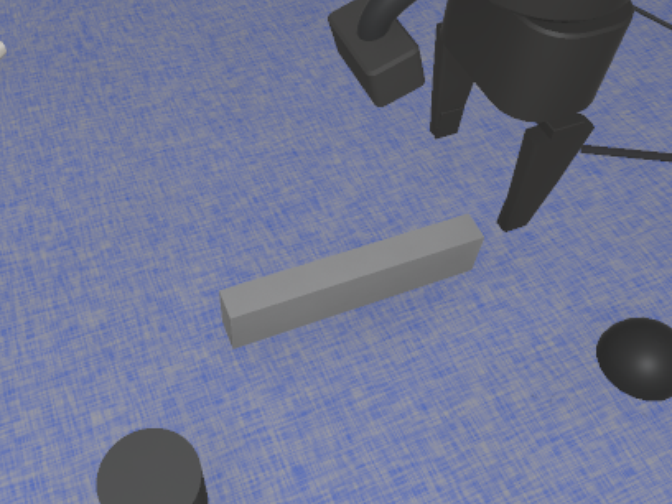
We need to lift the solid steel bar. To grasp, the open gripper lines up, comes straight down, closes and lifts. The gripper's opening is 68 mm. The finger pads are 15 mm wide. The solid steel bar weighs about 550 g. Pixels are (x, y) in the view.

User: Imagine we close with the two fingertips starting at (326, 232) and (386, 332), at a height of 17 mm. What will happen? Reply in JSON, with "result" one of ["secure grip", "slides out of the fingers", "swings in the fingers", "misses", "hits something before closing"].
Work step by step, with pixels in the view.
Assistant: Way in: clear.
The fingers overlap it by 12 mm from their tips.
Width at the pads: 16 mm
Once gripped, the pads press on it head-on.
Weight: about 550 g
Center of mass: (353, 279), 1 mm horizontally from the middle of where it's gripped
The pads can hold that.
Answer: {"result": "secure grip"}
